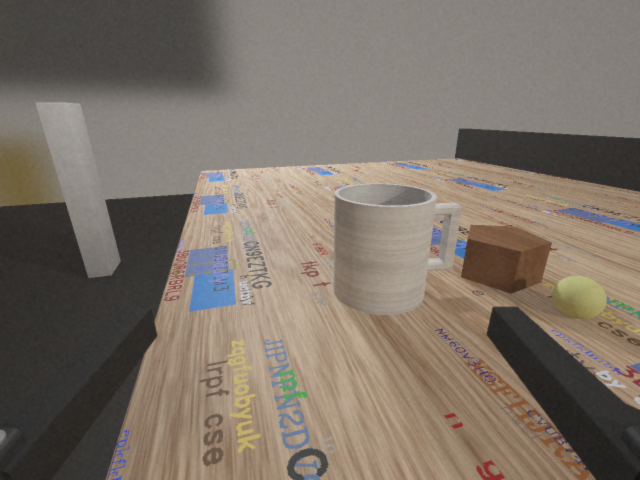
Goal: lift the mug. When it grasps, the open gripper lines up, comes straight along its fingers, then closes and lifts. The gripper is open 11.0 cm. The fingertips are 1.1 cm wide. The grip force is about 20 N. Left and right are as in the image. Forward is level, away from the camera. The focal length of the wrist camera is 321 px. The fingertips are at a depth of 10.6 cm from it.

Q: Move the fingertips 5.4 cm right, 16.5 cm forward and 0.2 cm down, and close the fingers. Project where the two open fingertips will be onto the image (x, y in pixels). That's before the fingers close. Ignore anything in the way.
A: [319, 200] and [455, 200]

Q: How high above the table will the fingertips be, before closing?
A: 9.2 cm

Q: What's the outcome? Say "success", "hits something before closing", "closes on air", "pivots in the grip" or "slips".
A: success

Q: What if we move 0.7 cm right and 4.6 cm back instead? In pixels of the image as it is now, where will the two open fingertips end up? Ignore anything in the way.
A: [79, 462] and [639, 461]

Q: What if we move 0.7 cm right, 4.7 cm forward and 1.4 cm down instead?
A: [222, 287] and [450, 286]

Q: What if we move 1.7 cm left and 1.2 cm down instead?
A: [113, 352] and [434, 351]

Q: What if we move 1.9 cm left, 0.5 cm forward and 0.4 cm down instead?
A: [110, 323] and [425, 322]

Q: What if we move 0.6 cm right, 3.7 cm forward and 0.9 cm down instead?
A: [212, 289] and [458, 288]

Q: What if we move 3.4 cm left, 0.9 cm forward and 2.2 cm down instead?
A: [87, 357] and [376, 356]
